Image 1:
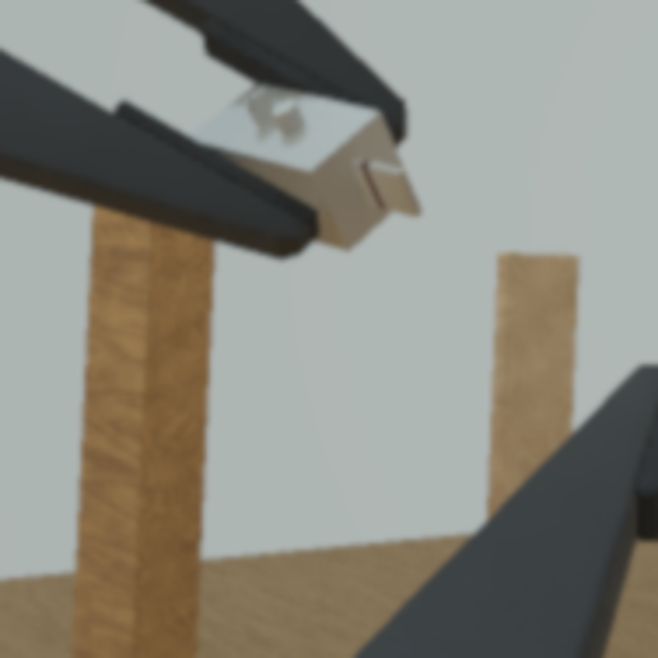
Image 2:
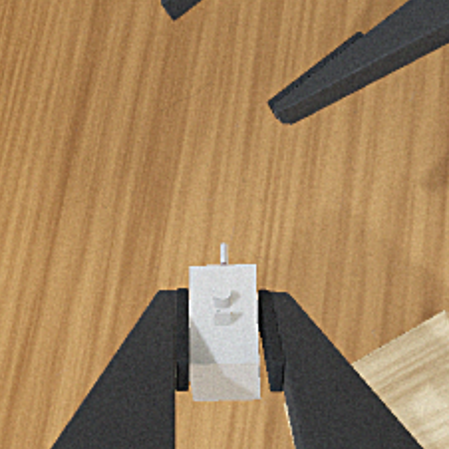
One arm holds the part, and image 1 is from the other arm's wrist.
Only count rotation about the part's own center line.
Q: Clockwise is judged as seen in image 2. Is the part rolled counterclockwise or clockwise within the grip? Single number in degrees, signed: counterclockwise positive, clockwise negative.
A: 6.4
